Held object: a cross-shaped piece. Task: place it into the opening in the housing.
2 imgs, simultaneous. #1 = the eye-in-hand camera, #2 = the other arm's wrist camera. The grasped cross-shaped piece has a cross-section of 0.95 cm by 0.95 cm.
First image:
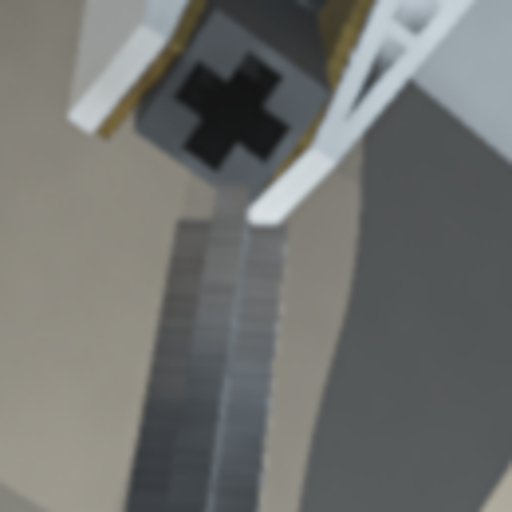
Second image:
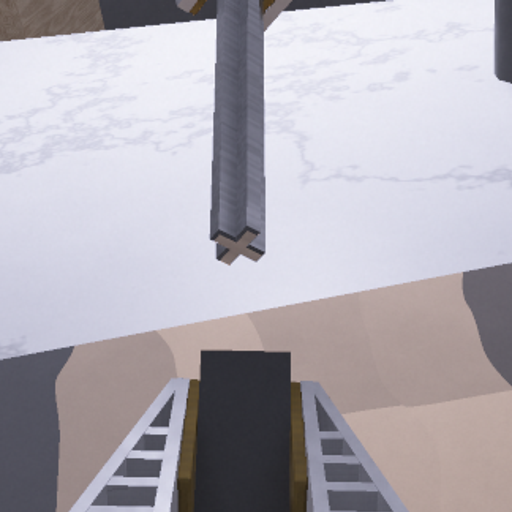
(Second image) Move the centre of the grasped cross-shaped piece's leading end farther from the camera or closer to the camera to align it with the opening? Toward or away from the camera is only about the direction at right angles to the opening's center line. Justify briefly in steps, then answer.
The second image: leading end at [237, 248], opening at [245, 372]
The first image: leading end at [232, 233], opening at [232, 112]
Let g be the gap along the axis, d the offset away from the second image's camera, and s the offset to the right in the second image
s ≈ -1.7 mm
In the second image it looks 20.7 mm out along the axis: 0.88 g - 0.47 d = 20.7
In the first image it looks 9.8 mm out along the axis: 0.26 g + 0.75 d - 0.61 s = 9.8
Solving: g = 25.1 mm, d = 3.0 mm
So: closer
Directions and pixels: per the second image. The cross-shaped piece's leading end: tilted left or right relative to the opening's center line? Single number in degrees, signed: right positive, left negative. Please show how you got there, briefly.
Leading end at [237, 248]
50 mm back along its center line: [239, 61]
If it were straight, that would be at [244, 27]
The difference has a component of 3.6 px left
At about 5.2 px/mm, that's 3.6 / 5.2 = 0.7 mm
Its back end leans asin(0.7 / 50) = 1° that way, so its leading end points right
So: 1
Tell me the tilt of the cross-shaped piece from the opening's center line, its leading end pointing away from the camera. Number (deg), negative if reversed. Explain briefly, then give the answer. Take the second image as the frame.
Leading end at [237, 248]
50 mm back along its center line: [239, 61]
If it were straight, that would be at [244, 27]
The difference has a component of 32.3 px farther from the camera
At about 4.17 px/mm, that's 32.3 / 4.17 = 7.7 mm
Its back end leans asin(7.7 / 50) = 9° that way, so its leading end points closer to the camera
So: -9
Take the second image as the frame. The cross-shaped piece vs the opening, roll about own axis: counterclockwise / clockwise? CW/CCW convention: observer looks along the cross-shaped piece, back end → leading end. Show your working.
Across its leading end, its midline runs from [216, 237] to [258, 258]
Matched to the opening, that would run from [212, 248] to [263, 248]
So it's rolled about 33° counterclockwise
So: counterclockwise
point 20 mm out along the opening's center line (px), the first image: [235, 175]
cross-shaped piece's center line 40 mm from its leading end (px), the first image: [197, 477]
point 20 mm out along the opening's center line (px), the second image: [247, 263]
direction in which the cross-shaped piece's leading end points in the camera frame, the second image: [0.00, 0.86, -0.52]
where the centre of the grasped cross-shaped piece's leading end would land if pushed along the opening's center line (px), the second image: [234, 380]
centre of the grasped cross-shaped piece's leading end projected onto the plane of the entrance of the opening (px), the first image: [228, 150]
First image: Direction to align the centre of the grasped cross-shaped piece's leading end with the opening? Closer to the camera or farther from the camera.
closer
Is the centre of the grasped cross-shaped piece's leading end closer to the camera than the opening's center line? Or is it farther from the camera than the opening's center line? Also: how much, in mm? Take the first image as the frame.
farther, 3.4 mm
